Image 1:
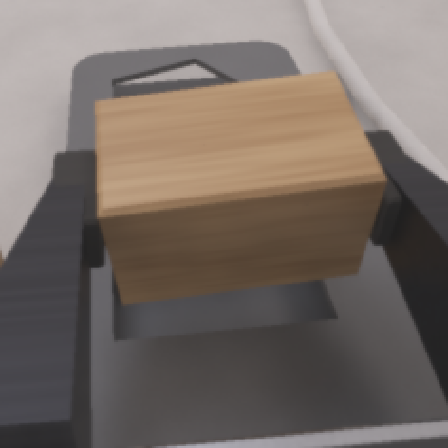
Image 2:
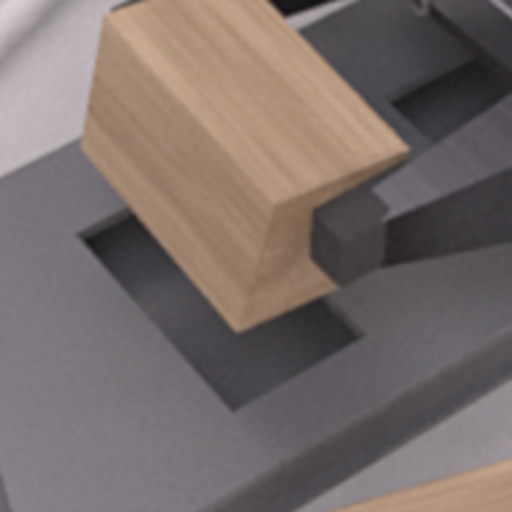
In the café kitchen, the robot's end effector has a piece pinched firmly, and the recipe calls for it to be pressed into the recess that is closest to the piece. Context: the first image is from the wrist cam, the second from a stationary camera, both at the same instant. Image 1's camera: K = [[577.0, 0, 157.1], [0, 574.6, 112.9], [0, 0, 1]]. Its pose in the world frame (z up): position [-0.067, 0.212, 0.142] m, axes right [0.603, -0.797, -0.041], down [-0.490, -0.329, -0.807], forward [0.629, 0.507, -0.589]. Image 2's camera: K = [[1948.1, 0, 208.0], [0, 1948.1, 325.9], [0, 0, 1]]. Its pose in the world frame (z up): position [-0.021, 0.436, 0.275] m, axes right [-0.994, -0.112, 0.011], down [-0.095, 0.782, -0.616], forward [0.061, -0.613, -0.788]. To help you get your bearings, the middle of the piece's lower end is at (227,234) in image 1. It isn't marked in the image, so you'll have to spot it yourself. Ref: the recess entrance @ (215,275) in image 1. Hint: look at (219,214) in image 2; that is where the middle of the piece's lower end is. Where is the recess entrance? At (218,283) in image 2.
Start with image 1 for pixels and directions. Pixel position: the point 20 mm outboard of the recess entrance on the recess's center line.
(218,203)
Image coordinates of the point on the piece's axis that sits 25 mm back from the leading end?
(227,144)
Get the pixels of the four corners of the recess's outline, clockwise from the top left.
(111,237), (300,220), (338,318), (113,341)
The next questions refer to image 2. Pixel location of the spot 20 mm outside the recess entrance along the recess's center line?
(220,194)
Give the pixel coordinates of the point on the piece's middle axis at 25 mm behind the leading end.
(252,90)
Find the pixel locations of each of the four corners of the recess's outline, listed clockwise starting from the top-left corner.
(74,233), (205,166), (366,335), (232,413)
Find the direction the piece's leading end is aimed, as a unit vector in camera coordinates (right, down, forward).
[-0.17, 0.64, 0.75]
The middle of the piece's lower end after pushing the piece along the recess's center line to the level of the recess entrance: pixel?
(218,272)
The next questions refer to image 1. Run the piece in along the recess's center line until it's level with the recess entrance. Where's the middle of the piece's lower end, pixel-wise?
(225,279)
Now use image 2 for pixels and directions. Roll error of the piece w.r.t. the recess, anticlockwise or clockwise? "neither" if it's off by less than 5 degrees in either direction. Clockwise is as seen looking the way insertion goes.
neither
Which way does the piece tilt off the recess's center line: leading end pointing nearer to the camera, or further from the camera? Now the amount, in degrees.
nearer, 3 degrees
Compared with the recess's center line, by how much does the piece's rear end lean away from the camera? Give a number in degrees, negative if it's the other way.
3
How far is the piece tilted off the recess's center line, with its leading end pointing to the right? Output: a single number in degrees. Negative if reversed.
-9
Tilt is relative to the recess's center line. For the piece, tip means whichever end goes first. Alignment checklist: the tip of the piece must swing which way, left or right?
right
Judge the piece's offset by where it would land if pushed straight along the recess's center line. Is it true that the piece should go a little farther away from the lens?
No
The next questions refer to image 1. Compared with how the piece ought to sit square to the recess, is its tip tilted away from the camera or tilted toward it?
Away from the camera
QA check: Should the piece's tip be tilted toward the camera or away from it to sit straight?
The tip should be tilted 10° toward the camera.
